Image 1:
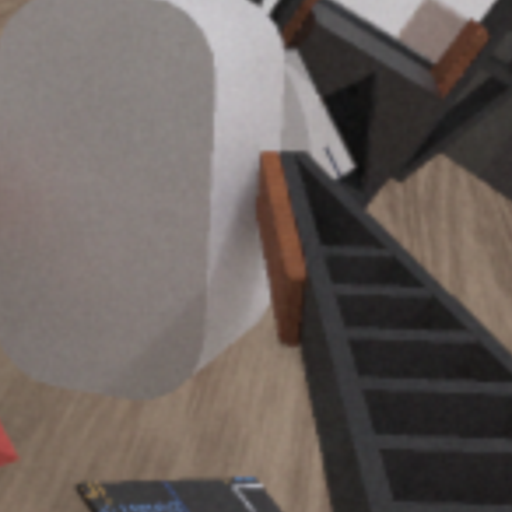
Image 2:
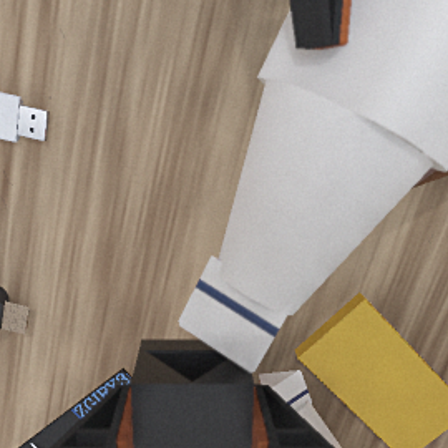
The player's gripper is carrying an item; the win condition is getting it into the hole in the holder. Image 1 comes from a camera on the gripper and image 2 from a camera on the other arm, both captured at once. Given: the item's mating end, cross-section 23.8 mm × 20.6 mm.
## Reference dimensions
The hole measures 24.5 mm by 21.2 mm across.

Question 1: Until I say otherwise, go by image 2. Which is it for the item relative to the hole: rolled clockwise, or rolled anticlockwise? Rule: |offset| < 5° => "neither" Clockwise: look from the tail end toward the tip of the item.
Anticlockwise
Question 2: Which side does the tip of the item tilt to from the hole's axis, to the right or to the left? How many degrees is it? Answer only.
26° left
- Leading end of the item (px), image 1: (293, 123)
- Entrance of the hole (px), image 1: (331, 134)
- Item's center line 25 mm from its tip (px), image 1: (253, 139)
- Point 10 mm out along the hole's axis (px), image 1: (338, 155)
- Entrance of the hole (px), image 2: (192, 359)
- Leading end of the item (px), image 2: (224, 346)
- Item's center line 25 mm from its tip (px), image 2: (271, 260)
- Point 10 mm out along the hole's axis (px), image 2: (192, 322)
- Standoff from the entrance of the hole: 3.4 mm
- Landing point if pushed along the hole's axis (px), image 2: (223, 358)
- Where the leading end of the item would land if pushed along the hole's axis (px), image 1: (291, 117)
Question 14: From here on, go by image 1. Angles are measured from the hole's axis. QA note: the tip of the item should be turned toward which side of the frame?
Left
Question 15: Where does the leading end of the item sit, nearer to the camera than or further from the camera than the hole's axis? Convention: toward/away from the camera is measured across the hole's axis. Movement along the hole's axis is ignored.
Nearer
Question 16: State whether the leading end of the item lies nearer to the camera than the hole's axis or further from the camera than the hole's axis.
Nearer
